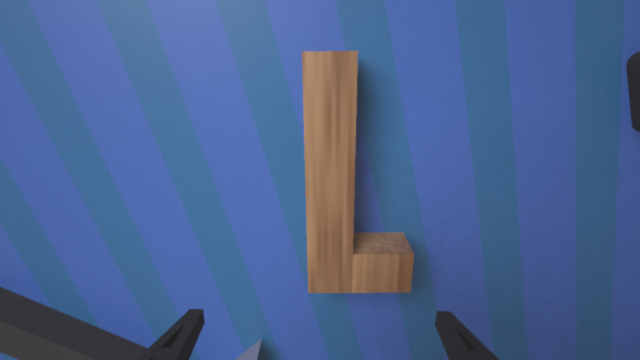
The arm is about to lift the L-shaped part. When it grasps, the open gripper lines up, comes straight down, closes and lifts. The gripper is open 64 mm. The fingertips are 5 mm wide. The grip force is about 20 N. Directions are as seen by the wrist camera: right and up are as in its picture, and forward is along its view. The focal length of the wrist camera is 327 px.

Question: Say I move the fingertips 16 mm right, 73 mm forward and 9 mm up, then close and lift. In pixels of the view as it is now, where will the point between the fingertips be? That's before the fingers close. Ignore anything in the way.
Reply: [351, 236]

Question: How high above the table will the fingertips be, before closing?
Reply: 27 mm

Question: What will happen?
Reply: The fingers miss it, and close on air.
